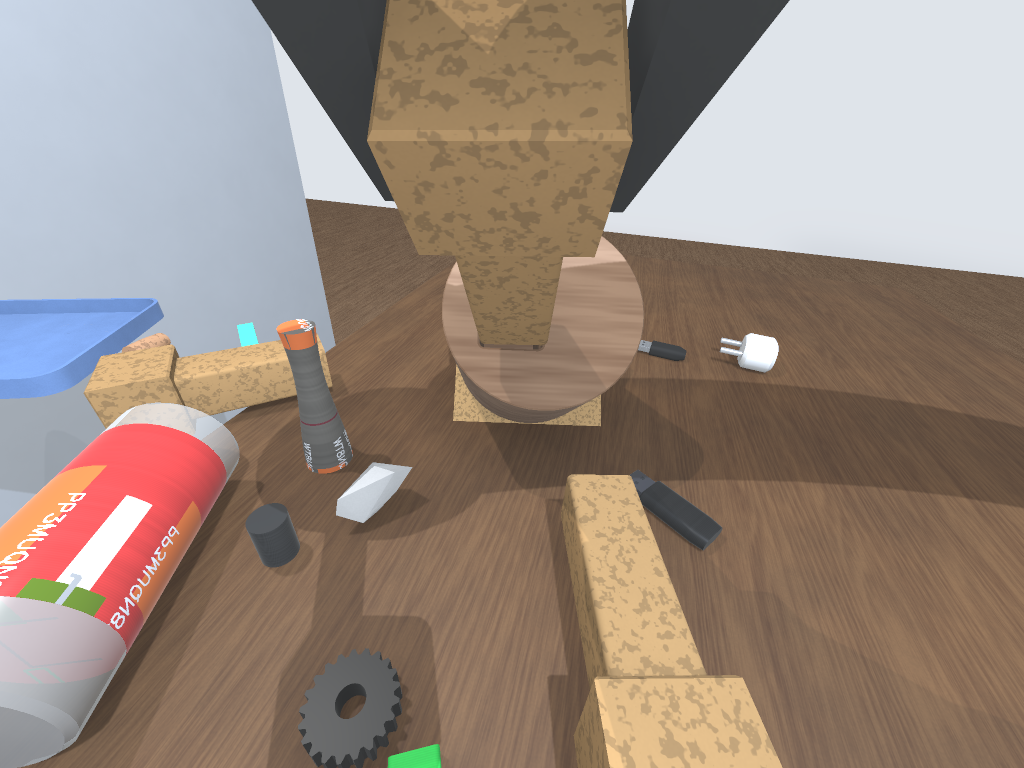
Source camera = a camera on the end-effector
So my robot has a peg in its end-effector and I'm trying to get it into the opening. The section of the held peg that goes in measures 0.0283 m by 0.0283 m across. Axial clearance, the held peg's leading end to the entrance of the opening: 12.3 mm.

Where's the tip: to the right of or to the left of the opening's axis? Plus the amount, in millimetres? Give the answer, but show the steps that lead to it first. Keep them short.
Tip at (514, 312), opening at (512, 317)
Gap along the axis ≈ 12.3 mm
Pushed straight in, it lands at (513, 322)
Its miss has a component of 1.7 px to the right
Scale that way ≈ 2.21 px/mm
Offset = 1.7 / 2.21 = 0.8 mm
Answer: 0.8 mm right
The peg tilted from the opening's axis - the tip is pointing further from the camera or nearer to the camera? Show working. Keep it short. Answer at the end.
If it were straight, the peg would be seen about 20° from end-on
It's seen about 23° from end-on
Its rear end leans 23 - 20 = 3° further from the camera, so its tip points nearer to the camera
Answer: nearer
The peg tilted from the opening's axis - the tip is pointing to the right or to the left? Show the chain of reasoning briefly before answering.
Tip at (514, 312)
50 mm back along its center line: (511, 246)
If it were straight, that would be at (522, 257)
The difference has a component of 12.0 px to the left
At about 3.31 px/mm, that's 12.0 / 3.31 = 3.6 mm
Its rear end leans asin(3.6 / 50) = 4° that way, so its tip points to the right
Answer: right
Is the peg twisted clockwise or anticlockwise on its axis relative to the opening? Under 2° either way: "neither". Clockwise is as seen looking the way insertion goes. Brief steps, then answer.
Across its tip, its midline runs from (481, 312) to (548, 313)
Matched to the opening, that would run from (481, 312) to (548, 313)
So it's rolled about 0°
Answer: neither
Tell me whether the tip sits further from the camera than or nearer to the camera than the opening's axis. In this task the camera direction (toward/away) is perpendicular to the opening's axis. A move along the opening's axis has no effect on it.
nearer
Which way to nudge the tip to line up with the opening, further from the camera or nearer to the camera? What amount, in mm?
2.1 mm further
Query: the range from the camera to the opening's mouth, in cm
18.6 cm
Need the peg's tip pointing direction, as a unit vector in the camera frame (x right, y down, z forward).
[0.03, 0.24, 0.97]
